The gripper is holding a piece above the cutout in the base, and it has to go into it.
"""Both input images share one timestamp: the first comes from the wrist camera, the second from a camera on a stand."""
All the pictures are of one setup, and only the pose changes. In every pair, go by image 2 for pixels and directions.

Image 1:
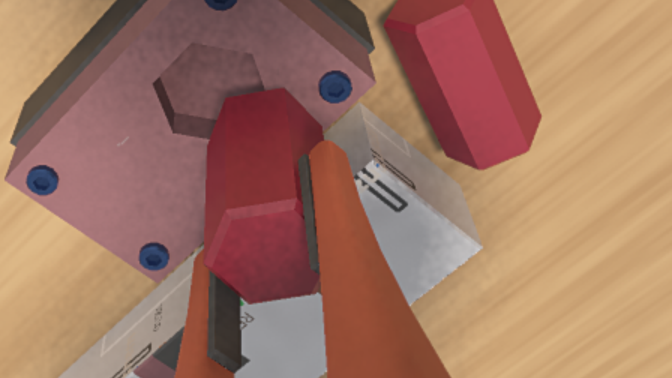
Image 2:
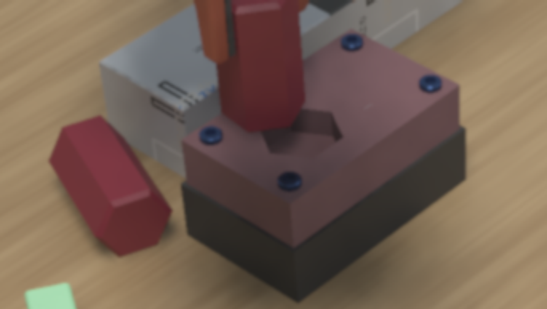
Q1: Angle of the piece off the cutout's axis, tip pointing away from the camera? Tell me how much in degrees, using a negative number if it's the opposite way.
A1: 0

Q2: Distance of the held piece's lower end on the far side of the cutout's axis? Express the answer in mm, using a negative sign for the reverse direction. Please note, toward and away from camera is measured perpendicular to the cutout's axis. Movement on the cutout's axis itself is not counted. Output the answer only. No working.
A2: +8.7

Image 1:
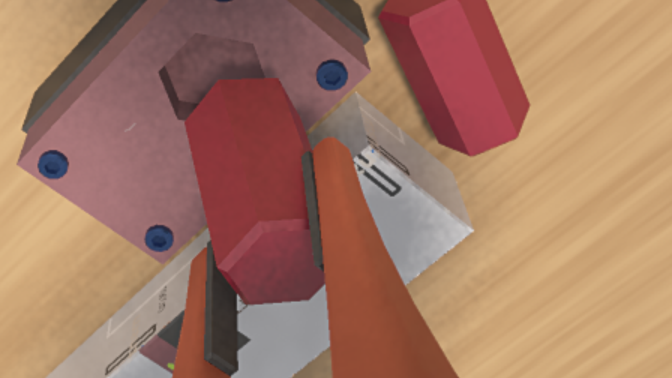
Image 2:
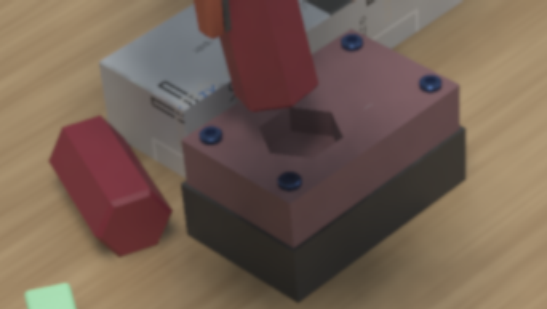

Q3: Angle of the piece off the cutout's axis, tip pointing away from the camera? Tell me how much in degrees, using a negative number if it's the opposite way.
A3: -11

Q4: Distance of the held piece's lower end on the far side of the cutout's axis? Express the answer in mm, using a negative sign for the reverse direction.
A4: +1.6

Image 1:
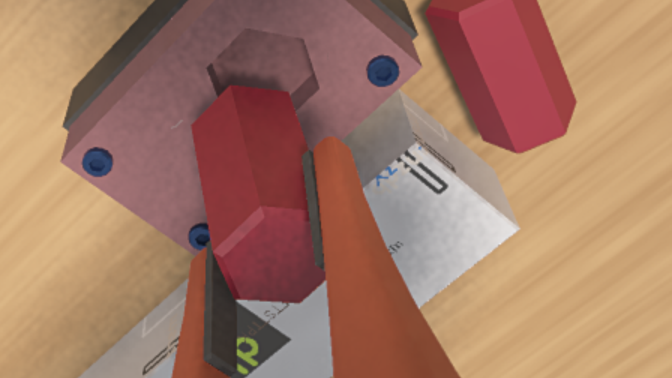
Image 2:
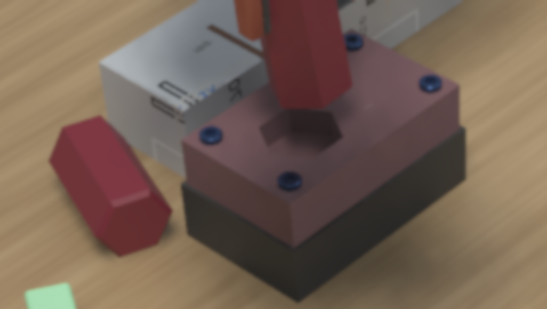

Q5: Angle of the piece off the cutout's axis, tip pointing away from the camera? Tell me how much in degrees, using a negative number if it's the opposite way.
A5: -4

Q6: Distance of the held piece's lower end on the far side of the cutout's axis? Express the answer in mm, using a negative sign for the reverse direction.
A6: +5.7
